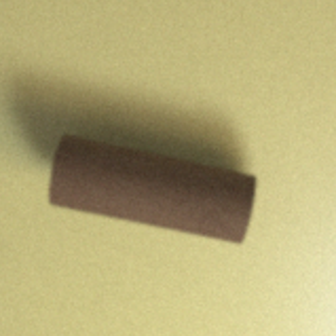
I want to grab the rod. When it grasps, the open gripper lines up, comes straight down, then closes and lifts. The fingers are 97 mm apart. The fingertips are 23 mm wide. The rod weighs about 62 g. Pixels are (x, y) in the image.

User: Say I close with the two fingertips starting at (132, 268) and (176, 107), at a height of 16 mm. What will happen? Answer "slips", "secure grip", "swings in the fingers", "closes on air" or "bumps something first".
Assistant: secure grip
